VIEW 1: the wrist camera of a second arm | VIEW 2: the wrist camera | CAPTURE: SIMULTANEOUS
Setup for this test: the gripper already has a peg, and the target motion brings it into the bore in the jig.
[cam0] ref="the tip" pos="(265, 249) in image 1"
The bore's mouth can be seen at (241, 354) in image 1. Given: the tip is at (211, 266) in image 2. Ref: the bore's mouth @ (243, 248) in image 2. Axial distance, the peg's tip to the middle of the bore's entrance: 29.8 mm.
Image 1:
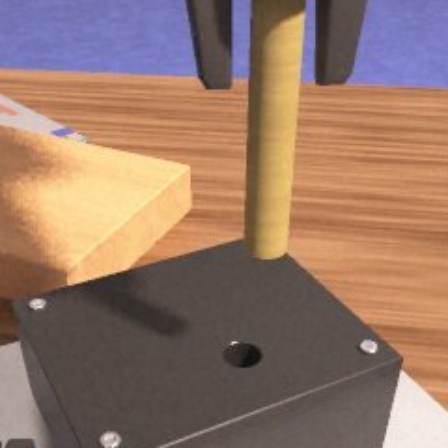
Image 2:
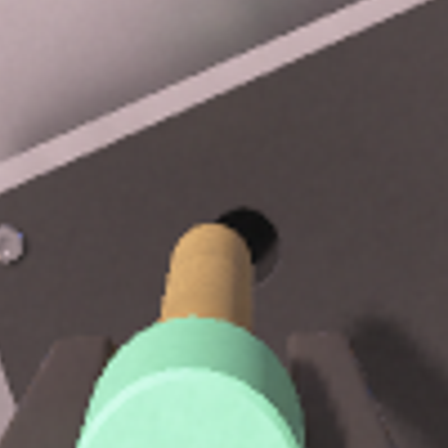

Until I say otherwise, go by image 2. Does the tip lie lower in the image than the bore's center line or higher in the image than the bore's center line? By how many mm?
5.0 mm higher

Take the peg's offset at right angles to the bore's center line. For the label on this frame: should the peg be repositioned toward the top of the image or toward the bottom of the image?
Bottom

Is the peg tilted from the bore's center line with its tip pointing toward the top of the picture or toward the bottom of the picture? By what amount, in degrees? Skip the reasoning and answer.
0°

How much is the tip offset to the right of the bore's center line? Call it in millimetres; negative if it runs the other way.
-3.1

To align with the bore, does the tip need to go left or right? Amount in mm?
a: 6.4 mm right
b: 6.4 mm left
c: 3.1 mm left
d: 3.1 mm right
d
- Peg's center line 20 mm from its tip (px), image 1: (270, 147)
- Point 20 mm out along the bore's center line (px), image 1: (244, 278)
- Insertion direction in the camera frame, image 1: [0.01, 0.76, 0.65]
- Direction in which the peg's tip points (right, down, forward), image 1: [0.01, 0.77, 0.64]
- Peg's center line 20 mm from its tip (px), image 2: (205, 326)
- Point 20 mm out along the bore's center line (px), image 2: (243, 294)
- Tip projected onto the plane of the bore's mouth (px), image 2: (218, 203)
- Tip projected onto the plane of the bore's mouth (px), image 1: (258, 368)

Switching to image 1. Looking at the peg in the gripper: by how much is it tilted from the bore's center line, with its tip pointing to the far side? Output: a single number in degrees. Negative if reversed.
0
